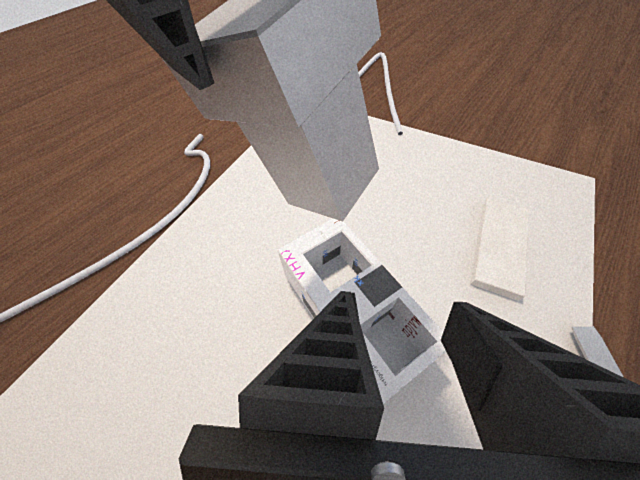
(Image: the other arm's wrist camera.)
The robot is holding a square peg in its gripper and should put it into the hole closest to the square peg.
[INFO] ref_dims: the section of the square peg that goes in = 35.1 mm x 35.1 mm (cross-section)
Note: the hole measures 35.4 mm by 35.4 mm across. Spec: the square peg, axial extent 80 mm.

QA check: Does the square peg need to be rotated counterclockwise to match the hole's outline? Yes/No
No

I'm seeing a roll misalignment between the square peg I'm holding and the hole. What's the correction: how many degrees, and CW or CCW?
22° CW

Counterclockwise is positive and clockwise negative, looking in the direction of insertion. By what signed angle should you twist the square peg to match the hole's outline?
-22°

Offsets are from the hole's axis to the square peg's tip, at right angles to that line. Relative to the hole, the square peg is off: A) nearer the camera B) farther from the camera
B

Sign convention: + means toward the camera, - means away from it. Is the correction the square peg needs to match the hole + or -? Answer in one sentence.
The correction is +.

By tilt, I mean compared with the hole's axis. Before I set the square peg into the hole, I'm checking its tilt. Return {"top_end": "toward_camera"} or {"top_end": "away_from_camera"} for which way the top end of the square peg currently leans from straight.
{"top_end": "away_from_camera"}

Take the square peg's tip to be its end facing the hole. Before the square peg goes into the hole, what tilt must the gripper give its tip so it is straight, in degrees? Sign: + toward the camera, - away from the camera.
-3°

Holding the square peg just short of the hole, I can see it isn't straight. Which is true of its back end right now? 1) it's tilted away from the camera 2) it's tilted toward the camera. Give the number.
1

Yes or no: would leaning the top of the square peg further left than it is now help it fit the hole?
no

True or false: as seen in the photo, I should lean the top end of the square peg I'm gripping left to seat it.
False

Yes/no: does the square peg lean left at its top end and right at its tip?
yes

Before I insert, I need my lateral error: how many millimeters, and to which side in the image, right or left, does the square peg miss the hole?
3.5 mm, left

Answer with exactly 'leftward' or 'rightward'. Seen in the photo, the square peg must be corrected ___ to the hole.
rightward

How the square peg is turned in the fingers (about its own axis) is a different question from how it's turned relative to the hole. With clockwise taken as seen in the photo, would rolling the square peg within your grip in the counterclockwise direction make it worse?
Yes

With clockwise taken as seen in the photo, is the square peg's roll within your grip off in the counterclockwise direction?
Yes

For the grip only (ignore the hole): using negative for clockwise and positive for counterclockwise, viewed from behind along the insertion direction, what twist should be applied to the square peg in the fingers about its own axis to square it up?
-12°
